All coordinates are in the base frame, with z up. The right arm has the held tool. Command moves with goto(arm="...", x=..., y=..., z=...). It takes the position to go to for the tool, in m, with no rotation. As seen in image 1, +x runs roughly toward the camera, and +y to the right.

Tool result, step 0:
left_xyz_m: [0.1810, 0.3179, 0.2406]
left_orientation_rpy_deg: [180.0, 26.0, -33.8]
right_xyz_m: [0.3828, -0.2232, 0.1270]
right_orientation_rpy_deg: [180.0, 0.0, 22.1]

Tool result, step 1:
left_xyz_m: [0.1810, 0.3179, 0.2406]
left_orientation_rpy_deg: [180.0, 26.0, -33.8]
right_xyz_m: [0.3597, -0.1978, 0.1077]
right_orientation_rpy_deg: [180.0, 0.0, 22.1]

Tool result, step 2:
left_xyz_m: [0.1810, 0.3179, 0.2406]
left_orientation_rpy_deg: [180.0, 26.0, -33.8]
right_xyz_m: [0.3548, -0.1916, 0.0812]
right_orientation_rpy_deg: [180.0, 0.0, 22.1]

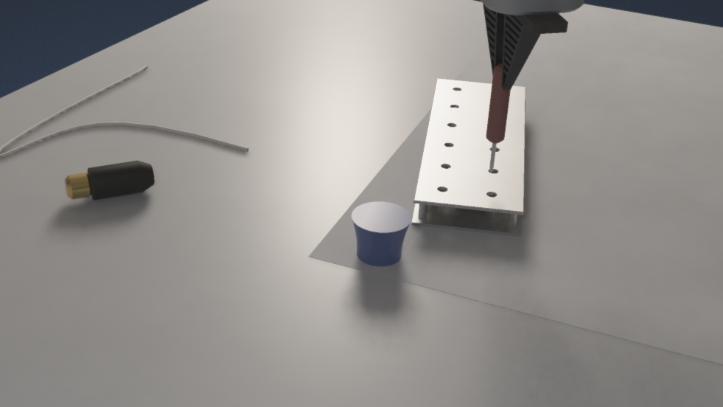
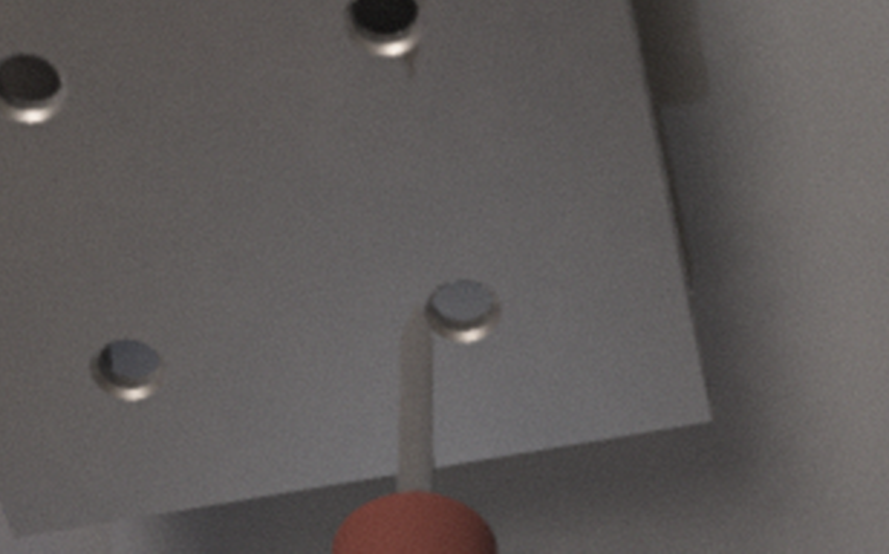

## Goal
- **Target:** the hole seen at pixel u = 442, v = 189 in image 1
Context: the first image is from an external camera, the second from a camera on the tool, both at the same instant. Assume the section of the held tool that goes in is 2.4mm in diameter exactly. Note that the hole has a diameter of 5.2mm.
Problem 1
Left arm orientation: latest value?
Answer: [180.0, 26.0, -33.8]
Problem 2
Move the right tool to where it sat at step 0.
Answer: goto(arm="right", x=0.3828, y=-0.2232, z=0.1270)
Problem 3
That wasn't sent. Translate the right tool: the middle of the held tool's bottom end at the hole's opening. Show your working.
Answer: Now at [0.3548, -0.1916, 0.0812]
Move by [0.0091, -0.0265, -0.0091]
x: 0.3548 + 0.0091 = 0.3639
y: -0.1916 - 0.0265 = -0.2181
z: 0.0812 - 0.0091 = 0.0721
So: goto(arm="right", x=0.3639, y=-0.2181, z=0.0721)
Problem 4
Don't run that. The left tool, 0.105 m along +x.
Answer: goto(arm="left", x=0.2860, y=0.3179, z=0.2406)
